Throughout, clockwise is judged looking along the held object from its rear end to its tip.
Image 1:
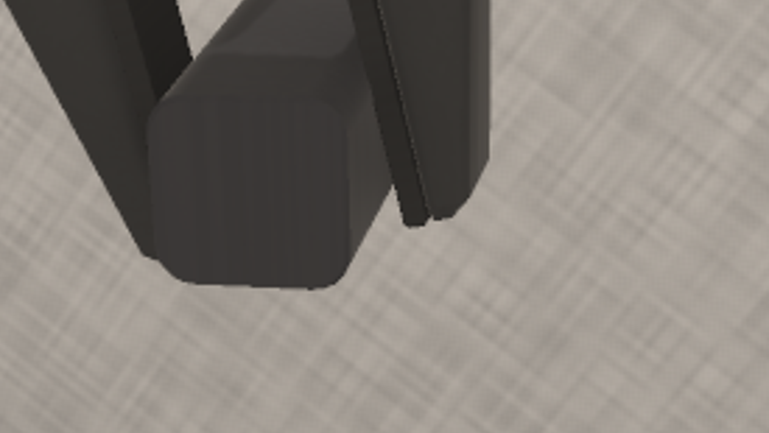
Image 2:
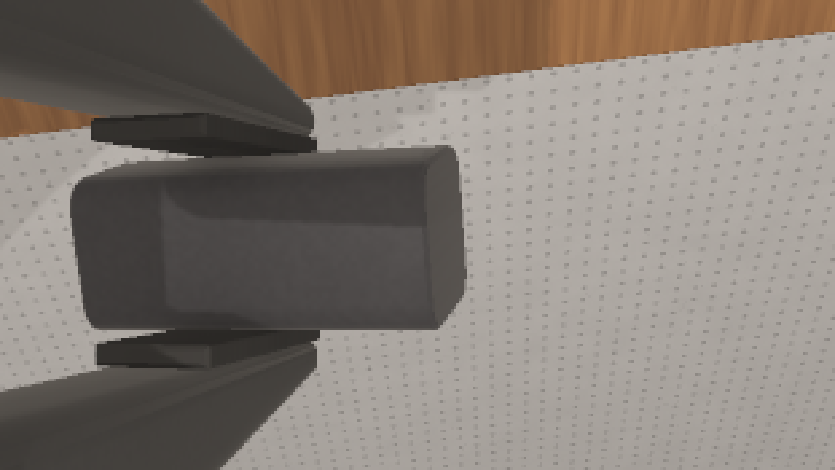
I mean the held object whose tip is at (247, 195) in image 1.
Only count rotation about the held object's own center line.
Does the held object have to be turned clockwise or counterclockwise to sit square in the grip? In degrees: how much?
13 degrees clockwise
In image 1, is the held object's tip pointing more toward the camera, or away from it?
toward
